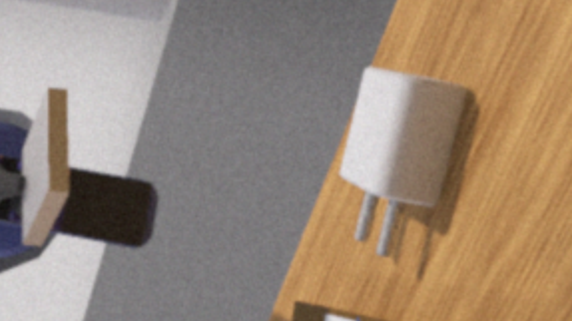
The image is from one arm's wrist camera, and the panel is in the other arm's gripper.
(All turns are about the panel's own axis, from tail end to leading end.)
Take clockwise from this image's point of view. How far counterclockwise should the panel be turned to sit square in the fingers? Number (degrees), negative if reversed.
-7.3
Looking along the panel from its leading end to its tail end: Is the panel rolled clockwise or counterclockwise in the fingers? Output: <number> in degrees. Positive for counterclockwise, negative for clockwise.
+7.3
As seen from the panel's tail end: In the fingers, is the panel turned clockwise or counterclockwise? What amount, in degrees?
7.3 degrees clockwise
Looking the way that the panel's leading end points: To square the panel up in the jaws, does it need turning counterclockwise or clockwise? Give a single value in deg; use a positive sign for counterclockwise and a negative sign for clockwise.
+7.3
